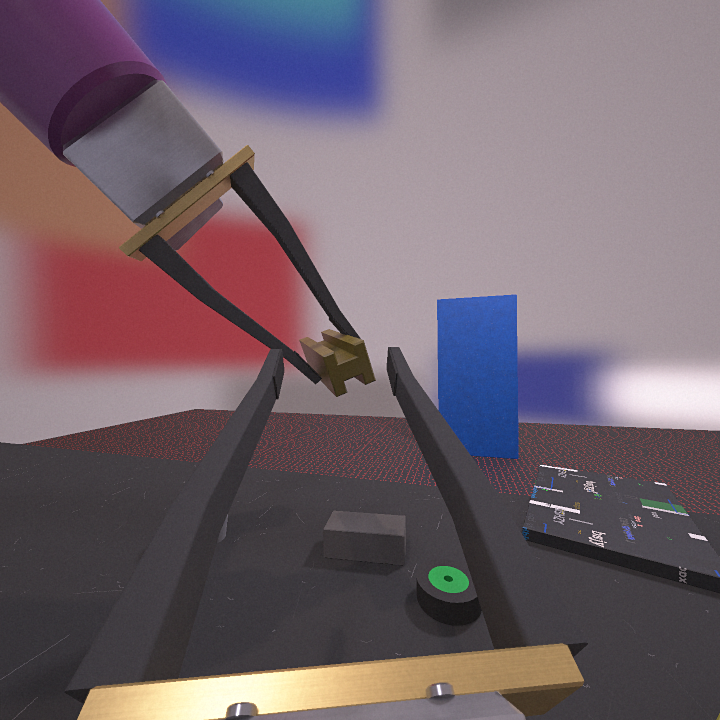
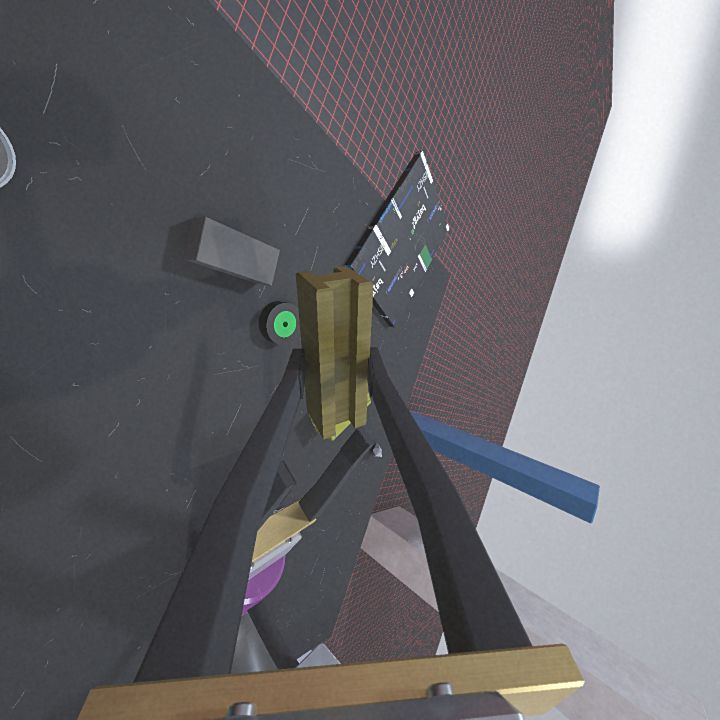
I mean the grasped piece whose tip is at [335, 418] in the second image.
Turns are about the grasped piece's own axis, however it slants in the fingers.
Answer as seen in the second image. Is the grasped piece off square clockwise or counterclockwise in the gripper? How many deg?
Counterclockwise, 24°
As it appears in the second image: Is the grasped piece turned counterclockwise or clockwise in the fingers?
Counterclockwise
